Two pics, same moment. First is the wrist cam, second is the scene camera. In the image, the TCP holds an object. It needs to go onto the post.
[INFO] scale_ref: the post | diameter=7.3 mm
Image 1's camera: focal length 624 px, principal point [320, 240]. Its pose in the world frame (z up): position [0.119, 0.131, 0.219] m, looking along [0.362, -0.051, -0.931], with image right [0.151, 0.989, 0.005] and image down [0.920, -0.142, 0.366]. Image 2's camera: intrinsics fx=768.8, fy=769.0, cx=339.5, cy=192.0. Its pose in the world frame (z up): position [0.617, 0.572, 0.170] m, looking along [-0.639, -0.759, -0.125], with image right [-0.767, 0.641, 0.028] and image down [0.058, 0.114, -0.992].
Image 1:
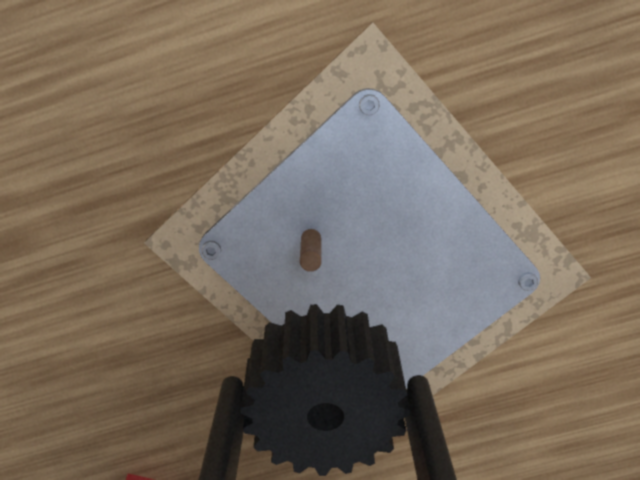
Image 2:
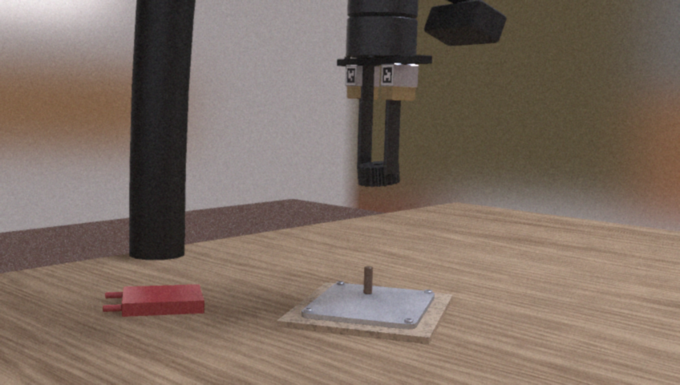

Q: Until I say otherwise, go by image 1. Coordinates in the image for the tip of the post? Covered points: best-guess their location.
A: [310, 262]
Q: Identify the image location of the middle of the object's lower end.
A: [323, 367]
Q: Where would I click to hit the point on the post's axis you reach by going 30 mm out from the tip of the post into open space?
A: [309, 304]
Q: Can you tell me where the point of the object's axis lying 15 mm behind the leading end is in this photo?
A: [325, 416]
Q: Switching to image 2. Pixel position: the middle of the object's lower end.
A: [379, 182]
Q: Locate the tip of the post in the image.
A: [368, 266]
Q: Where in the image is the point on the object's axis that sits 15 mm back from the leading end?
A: [377, 164]
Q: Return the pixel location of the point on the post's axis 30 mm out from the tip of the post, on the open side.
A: [369, 230]
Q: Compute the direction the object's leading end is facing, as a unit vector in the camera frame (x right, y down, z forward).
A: [0.07, 0.98, 0.20]
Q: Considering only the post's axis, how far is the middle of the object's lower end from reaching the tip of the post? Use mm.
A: 69.5 mm
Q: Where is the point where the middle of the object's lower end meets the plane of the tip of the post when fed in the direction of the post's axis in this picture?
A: [376, 267]
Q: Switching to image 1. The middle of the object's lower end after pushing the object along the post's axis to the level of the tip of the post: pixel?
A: [321, 248]
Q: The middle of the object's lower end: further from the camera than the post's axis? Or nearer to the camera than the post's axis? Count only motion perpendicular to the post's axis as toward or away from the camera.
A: nearer
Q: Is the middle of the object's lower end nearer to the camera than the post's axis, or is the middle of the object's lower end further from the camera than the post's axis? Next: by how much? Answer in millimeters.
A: nearer, 5.0 mm
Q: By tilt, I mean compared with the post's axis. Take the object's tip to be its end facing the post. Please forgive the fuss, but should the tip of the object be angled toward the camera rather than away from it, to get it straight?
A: No
